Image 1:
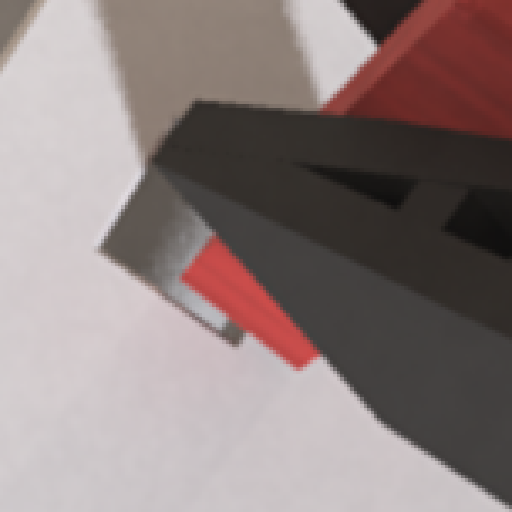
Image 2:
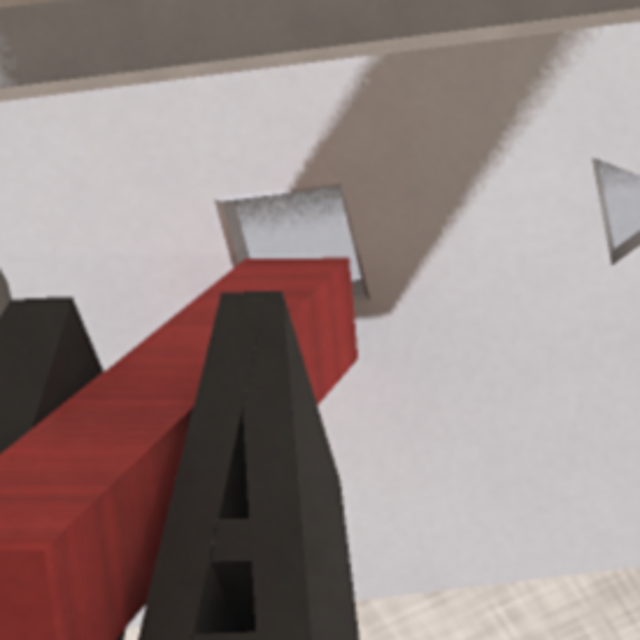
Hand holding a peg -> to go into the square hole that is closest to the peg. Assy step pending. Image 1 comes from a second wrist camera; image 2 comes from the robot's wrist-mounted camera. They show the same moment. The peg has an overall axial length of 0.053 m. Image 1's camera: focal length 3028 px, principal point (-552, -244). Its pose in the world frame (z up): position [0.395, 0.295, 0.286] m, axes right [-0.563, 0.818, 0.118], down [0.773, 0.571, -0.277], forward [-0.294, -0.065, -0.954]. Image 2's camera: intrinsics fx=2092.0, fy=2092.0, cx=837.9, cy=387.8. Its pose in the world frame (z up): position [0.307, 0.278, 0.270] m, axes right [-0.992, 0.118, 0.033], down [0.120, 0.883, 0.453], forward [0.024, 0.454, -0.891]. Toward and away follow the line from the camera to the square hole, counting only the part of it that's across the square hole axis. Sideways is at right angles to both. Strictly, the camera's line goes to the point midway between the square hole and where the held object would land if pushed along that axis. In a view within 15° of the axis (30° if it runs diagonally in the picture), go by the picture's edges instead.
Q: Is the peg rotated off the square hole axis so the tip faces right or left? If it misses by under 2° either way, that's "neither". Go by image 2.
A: Right

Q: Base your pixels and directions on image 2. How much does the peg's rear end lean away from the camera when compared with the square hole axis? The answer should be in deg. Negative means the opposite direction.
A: -7

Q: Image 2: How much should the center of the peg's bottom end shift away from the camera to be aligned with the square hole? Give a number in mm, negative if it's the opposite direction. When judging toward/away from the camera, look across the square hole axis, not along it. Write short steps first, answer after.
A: Image 2: tip at (303, 307), square hole at (293, 250)
Image 1: tip at (278, 271), square hole at (206, 227)
Let g be the gap along the axis, d the offset away from image 2's camera, and s the offset to the right in image 2
s ≈ 2.3 mm
In image 2 it looks 3.2 mm out along the axis: 0.44 g + 0.9 d - 0.02 s = 3.2
In image 1 it looks 3.2 mm across the axis (down is positive): 1.0 d = 3.2
Solving: g = 0.8 mm, d = 3.2 mm
Answer: -3.2

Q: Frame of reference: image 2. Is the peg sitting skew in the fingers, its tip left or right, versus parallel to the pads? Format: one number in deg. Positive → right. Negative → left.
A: 3

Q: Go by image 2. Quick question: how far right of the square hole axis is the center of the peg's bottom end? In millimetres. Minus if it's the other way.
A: 2.3

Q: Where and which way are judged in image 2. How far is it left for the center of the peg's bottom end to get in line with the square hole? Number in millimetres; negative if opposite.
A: 2.3

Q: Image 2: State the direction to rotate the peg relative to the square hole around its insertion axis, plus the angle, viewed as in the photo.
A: counterclockwise, 6°

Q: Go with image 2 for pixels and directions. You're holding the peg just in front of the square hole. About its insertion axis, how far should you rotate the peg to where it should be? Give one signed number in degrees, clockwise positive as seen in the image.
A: -6°
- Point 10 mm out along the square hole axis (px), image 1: (282, 200)
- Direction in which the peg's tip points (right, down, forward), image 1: [0.05, 0.34, 0.94]
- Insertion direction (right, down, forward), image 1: [-0.12, 0.28, 0.95]
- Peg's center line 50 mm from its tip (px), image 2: (9, 591)
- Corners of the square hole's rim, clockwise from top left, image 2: (220, 203), (337, 188), (364, 296), (249, 310)
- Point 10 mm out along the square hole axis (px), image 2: (261, 311)
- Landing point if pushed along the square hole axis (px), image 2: (306, 302)
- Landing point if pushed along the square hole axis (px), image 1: (271, 273)

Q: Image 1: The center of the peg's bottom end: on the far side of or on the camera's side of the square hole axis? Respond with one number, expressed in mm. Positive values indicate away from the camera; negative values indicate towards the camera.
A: 2.4

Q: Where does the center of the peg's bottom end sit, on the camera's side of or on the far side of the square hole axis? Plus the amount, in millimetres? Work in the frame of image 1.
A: Far side, 2.4 mm
